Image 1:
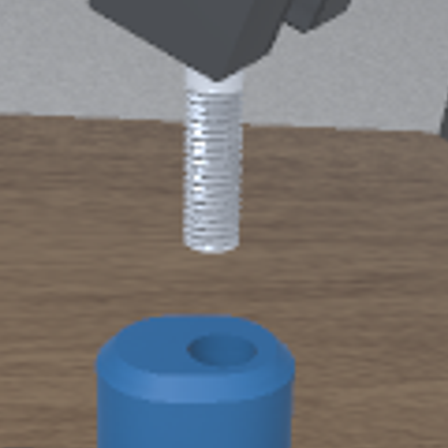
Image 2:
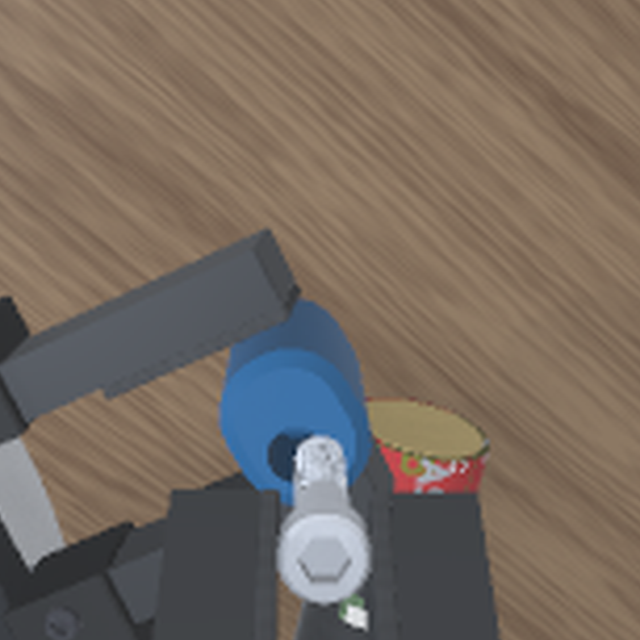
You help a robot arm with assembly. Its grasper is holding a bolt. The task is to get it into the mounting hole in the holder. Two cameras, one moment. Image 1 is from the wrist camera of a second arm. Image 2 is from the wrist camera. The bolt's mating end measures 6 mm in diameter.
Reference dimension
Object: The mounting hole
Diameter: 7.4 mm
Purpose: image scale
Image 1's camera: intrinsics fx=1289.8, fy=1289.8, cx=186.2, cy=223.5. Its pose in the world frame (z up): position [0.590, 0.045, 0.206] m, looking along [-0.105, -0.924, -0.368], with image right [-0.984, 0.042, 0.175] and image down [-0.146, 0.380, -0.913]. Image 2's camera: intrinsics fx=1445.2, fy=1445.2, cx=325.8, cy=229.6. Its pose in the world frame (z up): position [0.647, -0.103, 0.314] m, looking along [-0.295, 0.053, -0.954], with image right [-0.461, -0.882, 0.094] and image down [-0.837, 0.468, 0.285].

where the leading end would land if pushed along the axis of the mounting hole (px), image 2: (318, 433)
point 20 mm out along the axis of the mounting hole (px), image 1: (228, 171)
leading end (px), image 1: (211, 242)
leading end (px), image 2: (319, 459)
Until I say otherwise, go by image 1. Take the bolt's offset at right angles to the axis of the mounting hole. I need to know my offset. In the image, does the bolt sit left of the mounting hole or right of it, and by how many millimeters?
Left of it, 1.5 mm
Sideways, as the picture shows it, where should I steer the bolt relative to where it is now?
Further right
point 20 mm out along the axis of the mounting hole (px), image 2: (295, 508)
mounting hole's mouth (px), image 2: (295, 455)
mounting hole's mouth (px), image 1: (222, 350)
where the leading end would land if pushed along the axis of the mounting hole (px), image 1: (209, 332)
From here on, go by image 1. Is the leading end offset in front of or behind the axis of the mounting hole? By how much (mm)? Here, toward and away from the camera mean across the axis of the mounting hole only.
behind, 3.9 mm
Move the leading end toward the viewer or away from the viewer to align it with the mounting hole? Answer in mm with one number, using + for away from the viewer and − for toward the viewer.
-3.9
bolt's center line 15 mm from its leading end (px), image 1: (214, 105)
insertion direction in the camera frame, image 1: [-0.02, 0.92, 0.38]
